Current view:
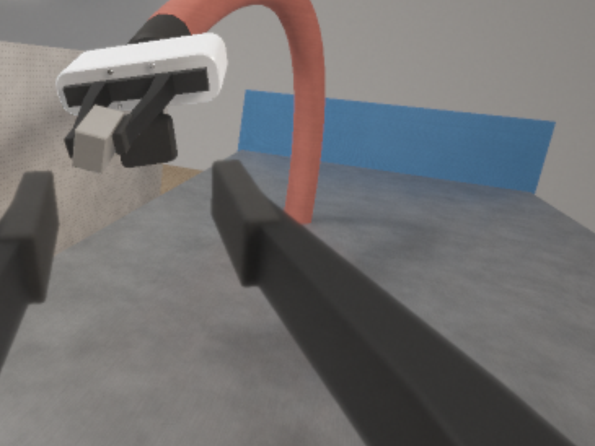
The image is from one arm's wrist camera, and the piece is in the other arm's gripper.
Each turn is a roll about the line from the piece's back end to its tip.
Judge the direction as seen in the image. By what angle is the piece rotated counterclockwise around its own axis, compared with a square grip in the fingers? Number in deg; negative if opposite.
-22
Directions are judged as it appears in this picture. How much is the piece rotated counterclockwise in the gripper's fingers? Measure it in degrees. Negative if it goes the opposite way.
-22
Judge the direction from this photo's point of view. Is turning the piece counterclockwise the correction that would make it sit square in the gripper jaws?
yes
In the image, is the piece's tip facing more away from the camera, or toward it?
toward
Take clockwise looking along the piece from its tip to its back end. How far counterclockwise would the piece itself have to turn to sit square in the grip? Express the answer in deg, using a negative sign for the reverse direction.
22
